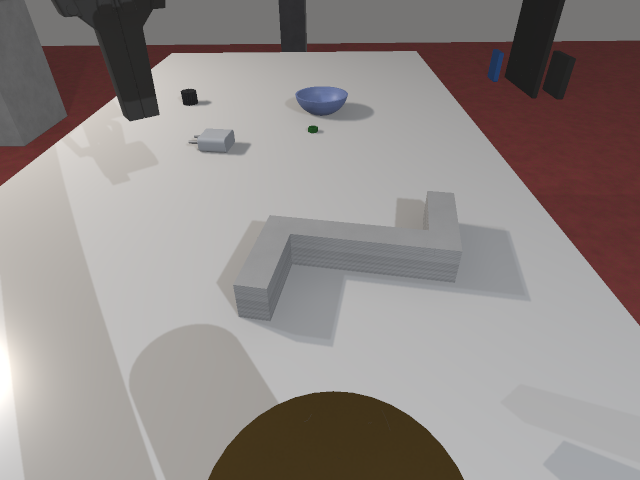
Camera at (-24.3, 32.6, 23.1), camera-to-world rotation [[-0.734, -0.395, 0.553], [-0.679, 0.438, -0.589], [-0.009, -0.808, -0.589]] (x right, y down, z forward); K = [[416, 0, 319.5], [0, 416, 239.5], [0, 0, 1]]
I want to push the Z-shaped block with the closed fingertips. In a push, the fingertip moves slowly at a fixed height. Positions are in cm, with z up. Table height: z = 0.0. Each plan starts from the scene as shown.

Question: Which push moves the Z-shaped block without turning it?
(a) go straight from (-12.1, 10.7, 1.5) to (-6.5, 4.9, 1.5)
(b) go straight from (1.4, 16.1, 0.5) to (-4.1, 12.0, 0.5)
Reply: (b)

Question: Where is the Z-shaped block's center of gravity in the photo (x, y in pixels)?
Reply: (358, 247)

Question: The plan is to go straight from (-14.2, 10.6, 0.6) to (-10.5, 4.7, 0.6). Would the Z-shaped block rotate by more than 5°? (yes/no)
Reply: yes

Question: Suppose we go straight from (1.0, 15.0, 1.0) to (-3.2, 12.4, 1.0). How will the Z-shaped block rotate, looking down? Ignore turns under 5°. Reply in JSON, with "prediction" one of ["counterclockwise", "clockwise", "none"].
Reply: {"prediction": "none"}

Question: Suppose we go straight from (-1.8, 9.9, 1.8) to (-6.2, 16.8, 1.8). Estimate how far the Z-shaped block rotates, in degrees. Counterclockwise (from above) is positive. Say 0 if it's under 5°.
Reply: 34

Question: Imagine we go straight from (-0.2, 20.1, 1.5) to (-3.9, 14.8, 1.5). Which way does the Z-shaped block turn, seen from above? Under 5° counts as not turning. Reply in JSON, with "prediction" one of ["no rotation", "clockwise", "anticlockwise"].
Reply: {"prediction": "no rotation"}

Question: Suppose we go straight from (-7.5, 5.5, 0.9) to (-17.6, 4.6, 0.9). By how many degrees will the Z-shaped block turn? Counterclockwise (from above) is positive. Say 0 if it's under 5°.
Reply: -26

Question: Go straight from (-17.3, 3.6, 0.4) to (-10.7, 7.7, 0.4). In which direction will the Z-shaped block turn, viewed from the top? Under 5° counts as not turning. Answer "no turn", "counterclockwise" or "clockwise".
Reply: no turn
